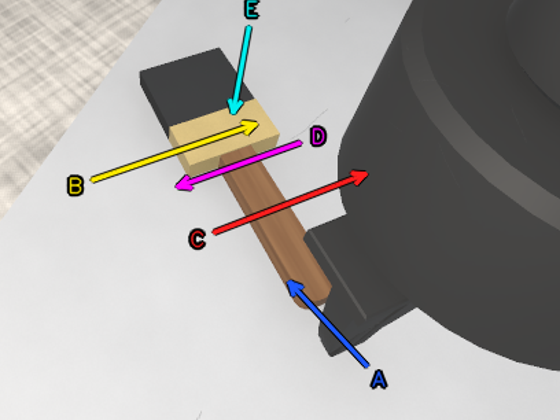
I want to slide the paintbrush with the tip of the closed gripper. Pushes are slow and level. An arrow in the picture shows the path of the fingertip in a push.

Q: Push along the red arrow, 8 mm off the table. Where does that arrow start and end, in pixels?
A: From [214, 232] to [364, 174]

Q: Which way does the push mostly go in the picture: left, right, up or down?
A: right

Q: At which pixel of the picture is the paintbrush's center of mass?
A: [226, 142]

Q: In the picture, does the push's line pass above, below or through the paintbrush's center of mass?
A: Below it

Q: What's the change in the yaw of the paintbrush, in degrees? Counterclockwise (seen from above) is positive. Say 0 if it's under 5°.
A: 46
